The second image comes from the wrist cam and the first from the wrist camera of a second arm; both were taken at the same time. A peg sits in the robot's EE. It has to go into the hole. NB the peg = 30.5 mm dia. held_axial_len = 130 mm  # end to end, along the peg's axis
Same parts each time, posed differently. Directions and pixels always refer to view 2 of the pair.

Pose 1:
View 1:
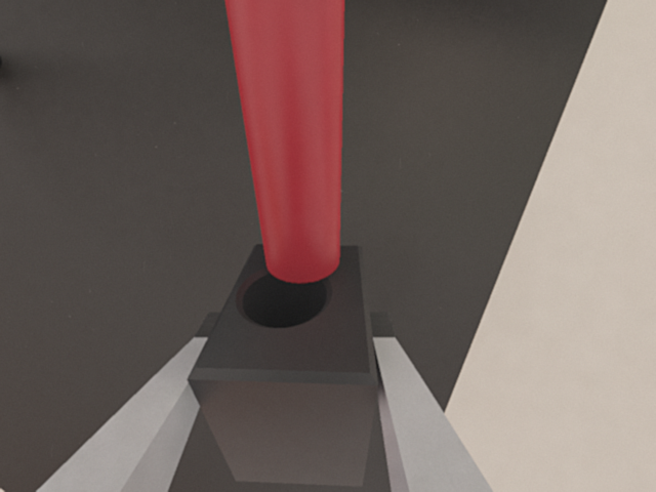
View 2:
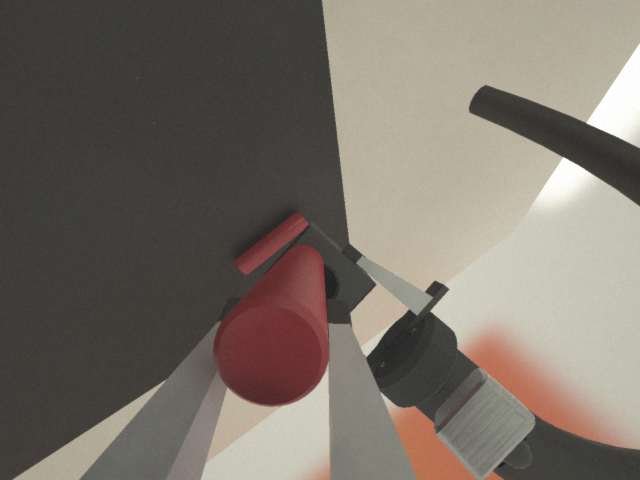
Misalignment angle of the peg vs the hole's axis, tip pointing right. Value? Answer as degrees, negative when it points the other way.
0
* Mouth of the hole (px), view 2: [316, 285]

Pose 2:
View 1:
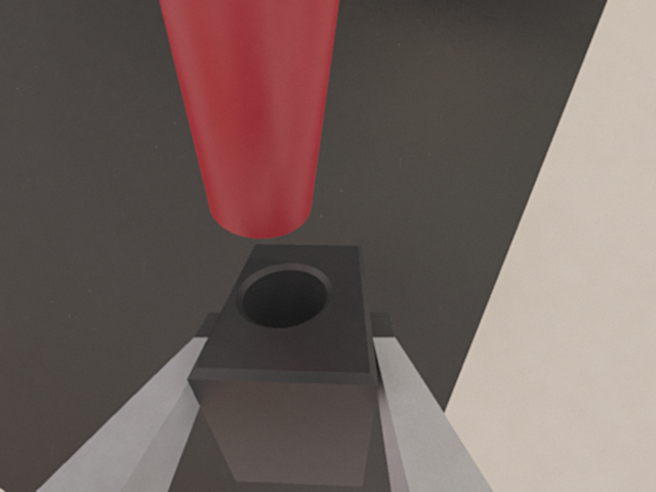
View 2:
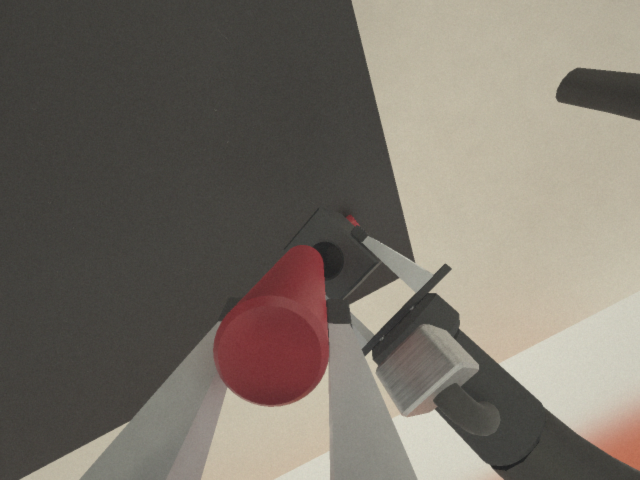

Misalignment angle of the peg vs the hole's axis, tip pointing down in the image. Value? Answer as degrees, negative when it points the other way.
-9
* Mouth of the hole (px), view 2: [323, 260]

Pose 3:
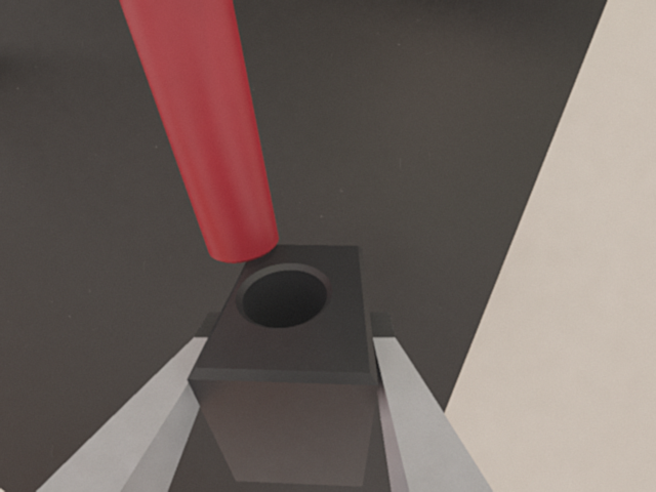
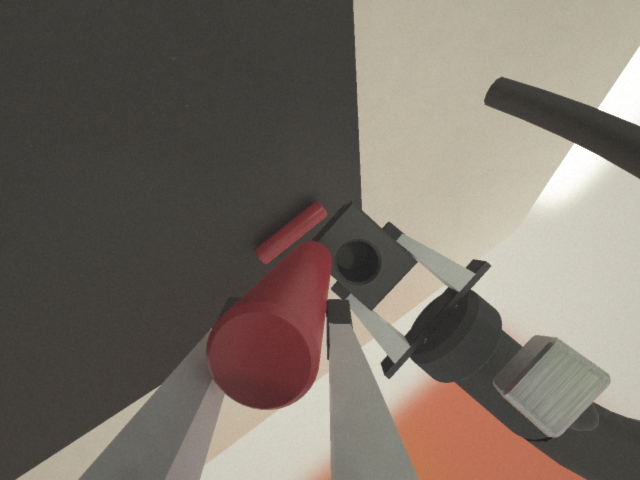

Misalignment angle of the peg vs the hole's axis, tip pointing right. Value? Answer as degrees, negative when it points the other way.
+4
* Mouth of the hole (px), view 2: [358, 262]
